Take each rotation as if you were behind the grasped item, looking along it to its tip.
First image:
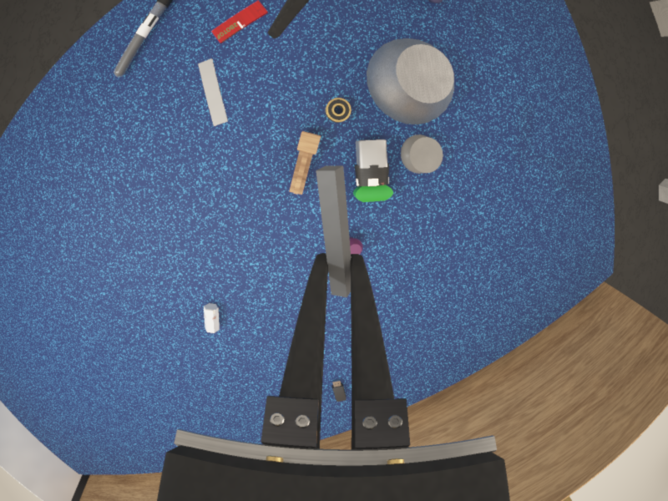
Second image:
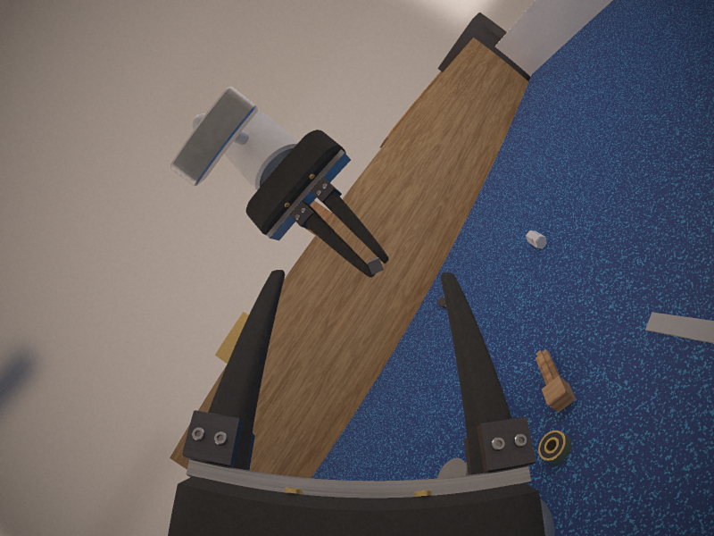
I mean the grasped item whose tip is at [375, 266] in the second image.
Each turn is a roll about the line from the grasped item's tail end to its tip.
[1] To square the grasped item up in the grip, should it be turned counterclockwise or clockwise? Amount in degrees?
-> Clockwise, 23°
